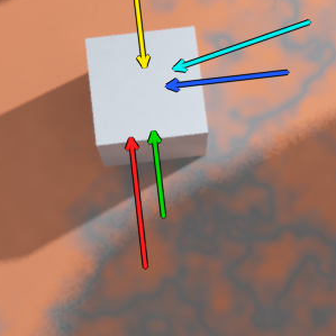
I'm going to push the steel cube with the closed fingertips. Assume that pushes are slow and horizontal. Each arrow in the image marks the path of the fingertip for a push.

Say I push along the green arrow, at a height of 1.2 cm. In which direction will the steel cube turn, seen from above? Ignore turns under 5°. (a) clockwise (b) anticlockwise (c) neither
c
